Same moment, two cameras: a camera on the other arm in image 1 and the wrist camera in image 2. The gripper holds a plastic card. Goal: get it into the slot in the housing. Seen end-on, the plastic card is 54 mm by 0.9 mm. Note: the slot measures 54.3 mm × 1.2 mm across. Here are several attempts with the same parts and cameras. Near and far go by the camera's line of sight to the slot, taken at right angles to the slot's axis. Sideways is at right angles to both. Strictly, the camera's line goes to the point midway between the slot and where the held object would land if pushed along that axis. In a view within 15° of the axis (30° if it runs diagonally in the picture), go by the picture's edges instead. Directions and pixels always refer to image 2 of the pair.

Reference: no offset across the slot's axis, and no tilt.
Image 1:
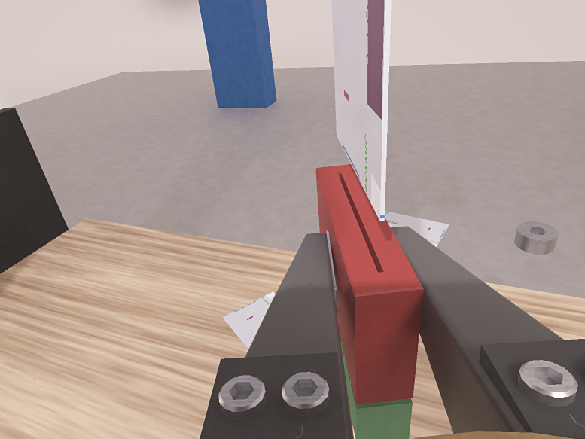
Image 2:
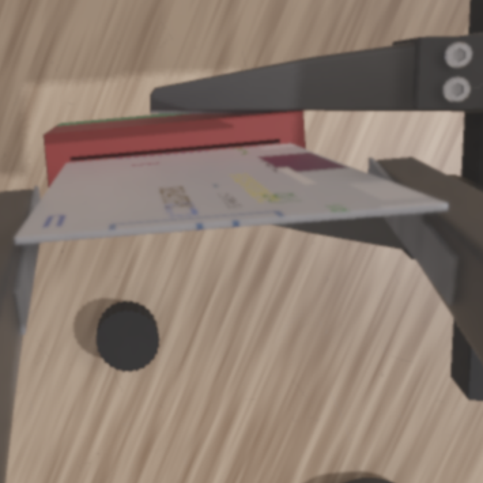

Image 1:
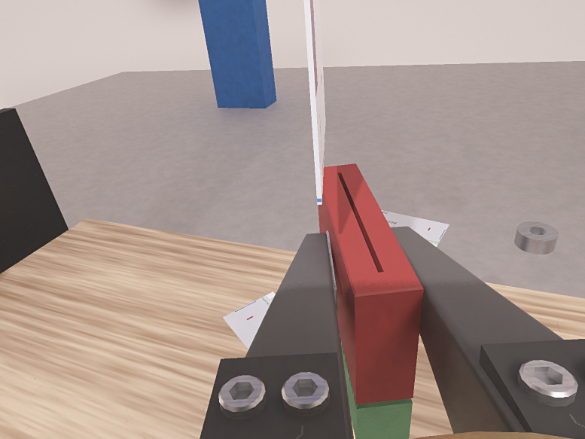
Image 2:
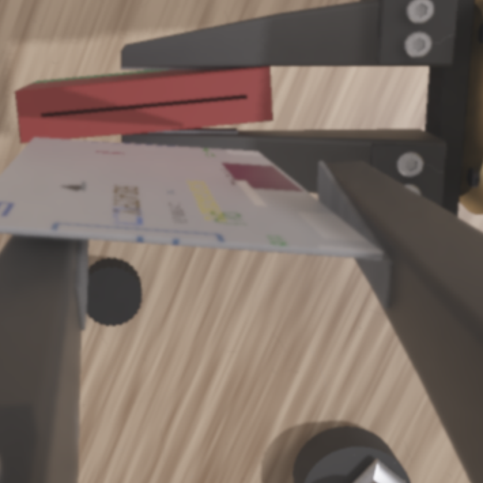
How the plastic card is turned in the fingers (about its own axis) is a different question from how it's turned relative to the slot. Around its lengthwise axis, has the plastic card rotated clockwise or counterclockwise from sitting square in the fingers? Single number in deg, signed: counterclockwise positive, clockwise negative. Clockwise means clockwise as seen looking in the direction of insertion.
-9

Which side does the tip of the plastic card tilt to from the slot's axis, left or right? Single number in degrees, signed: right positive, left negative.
0

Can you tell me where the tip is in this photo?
(144,146)

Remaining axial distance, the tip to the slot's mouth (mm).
17.4 mm

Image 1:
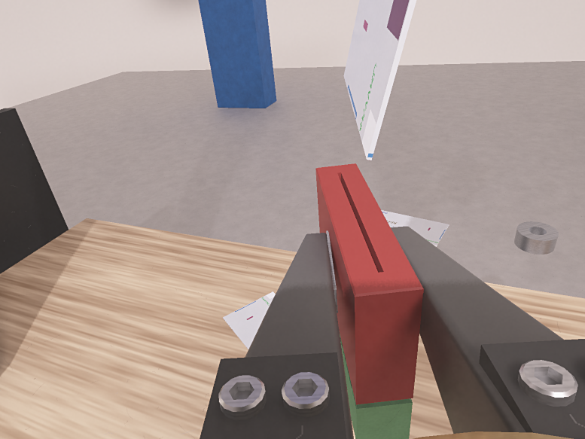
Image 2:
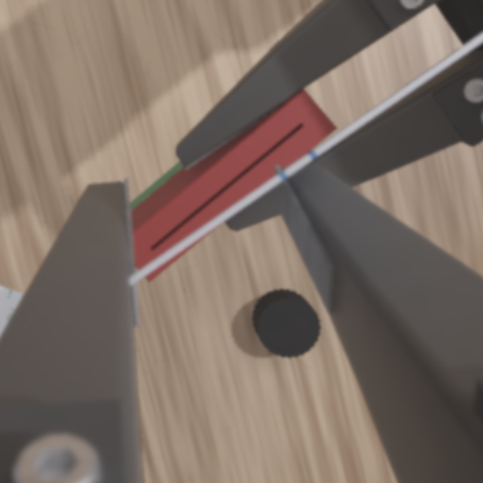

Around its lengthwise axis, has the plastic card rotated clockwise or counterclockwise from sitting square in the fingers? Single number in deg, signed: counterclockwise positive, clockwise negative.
+30

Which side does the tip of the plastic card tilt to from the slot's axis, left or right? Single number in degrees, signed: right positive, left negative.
+4

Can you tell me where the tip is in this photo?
(242,205)

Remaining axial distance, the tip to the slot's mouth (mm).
28.2 mm

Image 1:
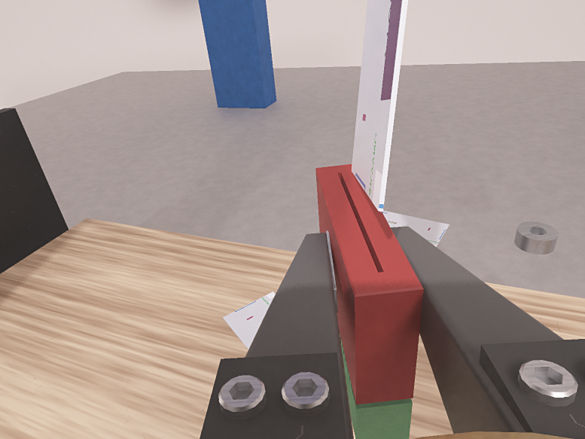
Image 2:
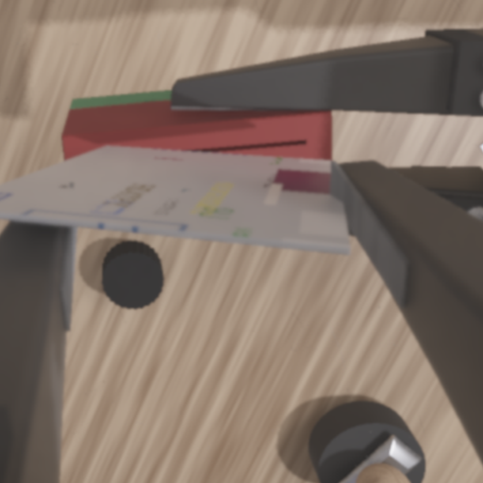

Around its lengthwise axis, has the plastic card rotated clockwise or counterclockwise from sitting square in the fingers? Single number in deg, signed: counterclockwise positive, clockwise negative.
-7

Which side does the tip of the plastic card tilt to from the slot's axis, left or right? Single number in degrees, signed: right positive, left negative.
+10

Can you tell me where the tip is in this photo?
(215,154)

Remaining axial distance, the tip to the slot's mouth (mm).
9.3 mm

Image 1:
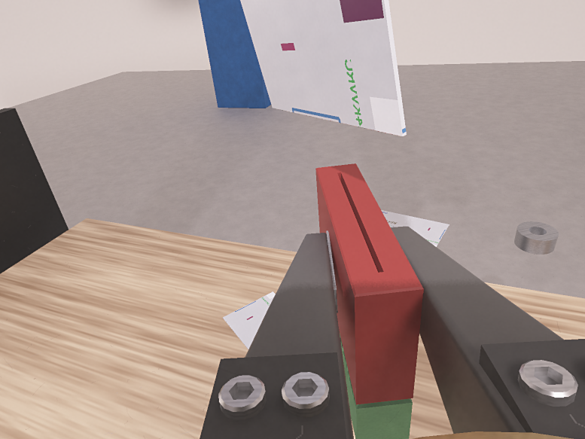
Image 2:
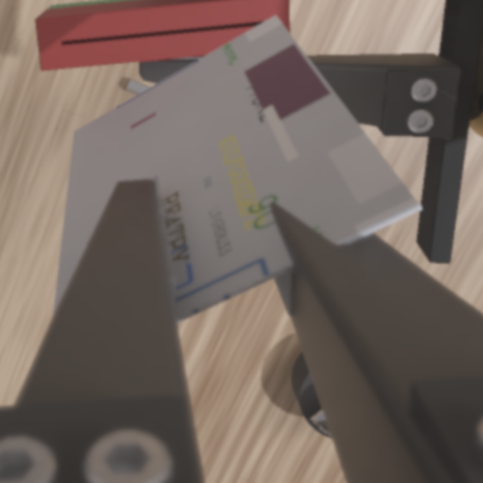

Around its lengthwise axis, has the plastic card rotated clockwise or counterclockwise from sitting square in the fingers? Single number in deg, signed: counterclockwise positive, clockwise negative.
+27

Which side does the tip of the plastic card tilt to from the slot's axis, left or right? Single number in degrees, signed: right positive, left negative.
-1

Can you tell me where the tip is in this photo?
(171,76)

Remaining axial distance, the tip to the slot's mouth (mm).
26.7 mm
